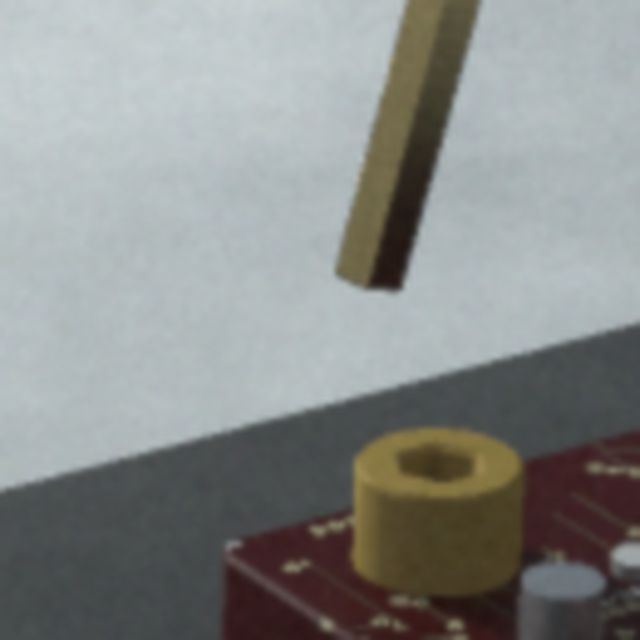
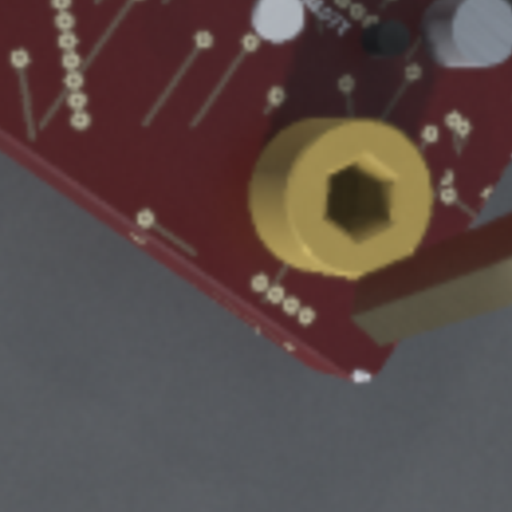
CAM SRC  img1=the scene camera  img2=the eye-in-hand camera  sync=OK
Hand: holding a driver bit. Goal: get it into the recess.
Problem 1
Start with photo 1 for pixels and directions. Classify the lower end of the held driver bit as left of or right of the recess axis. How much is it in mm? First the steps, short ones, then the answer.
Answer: Leading end at (368, 278), recess at (439, 462)
Gap along the axis ≈ 15.7 mm
Pushed straight in, it lands at (364, 428)
Its miss has a component of 76.7 px left
Scale that way ≈ 10.42 px/mm
Offset = 76.7 / 10.42 = 7.4 mm
Answer: Left, 7.4 mm

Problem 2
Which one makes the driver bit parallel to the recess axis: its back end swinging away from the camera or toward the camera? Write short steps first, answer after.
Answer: If it were straight, the driver bit would be seen about 67° from end-on
It's seen about 70° from end-on
Its back end leans 70 - 67 = 3° away from the camera, so its leading end points toward the camera
Answer: Toward

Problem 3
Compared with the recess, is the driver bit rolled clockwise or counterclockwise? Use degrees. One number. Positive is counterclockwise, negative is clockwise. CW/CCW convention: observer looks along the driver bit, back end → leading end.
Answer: -9

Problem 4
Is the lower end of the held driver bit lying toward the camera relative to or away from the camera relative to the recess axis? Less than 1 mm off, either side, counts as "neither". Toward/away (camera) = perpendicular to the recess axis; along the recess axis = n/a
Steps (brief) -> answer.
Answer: Photo 1: leading end at (368, 278), recess at (439, 462)
Photo 2: leading end at (386, 305), recess at (362, 197)
Let g be the gap along the axis, d the offset away from photo 1's camera, and s the offset to the right in photo 1
s ≈ -7.4 mm
In photo 1 it looks 17.3 mm out along the axis: 0.91 g + 0.42 d = 17.3
In photo 2 it looks 3.2 mm out along the axis: 0.41 g - 0.83 d - 0.38 s = 3.2
Solving: g = 15.7 mm, d = 7.3 mm
Answer: Away
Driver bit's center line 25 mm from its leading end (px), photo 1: (434, 35)
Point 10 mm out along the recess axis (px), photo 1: (443, 366)
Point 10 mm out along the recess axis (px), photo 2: (404, 201)
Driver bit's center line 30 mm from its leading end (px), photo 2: (502, 262)
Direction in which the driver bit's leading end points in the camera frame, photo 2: [-0.40, 0.23, 0.89]
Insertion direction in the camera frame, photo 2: [-0.51, 0.03, 0.86]
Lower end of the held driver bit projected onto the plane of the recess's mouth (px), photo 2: (320, 292)

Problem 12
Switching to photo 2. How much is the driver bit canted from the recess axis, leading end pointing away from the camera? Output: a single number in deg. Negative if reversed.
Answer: 8

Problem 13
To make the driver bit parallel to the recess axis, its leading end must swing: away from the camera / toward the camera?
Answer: Toward

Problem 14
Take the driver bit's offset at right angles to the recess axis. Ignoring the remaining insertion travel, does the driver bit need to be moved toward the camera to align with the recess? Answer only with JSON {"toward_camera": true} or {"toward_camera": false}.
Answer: {"toward_camera": false}

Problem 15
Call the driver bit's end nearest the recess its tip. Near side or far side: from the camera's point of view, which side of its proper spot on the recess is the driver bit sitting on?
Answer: Near side

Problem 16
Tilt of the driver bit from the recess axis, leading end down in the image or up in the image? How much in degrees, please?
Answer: Down, 10°

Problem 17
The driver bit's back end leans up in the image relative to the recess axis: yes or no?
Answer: Yes
